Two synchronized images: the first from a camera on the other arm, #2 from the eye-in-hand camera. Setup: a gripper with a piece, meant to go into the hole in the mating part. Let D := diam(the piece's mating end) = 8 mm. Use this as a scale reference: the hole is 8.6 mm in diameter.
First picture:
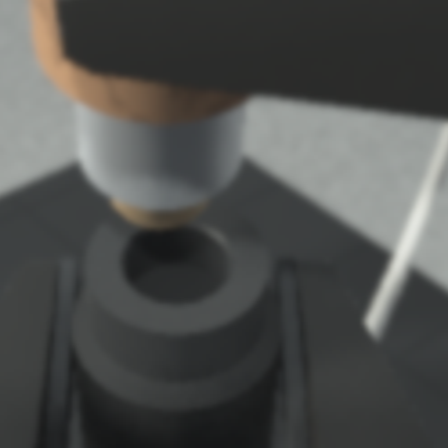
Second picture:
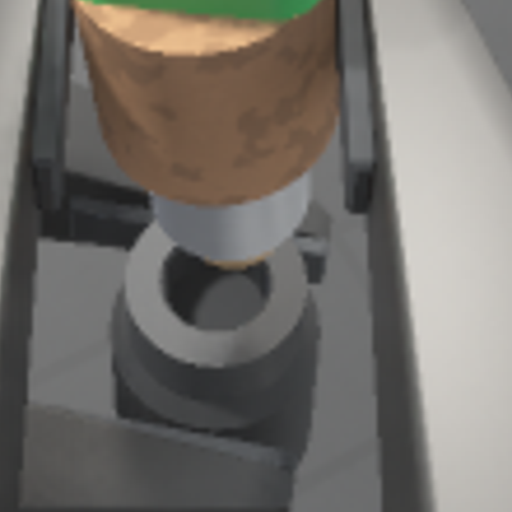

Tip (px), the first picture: (160, 190)
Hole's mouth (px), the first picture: (177, 261)
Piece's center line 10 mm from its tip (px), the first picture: (161, 103)
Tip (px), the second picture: (235, 225)
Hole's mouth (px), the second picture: (215, 280)
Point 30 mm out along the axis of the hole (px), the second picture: (219, 65)
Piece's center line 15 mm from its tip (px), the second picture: (221, 118)
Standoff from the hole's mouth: 6.9 mm
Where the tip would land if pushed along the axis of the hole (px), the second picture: (233, 269)
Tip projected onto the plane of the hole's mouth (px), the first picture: (161, 249)

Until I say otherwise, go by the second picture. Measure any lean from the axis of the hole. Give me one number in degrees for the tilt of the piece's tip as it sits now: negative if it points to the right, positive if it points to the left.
-4.9°

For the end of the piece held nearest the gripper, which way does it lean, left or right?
left

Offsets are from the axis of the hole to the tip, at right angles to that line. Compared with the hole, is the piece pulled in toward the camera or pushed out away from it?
Pushed out

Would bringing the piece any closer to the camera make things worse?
No

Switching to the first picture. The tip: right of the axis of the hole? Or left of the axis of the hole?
Left

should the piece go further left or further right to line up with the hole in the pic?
further right
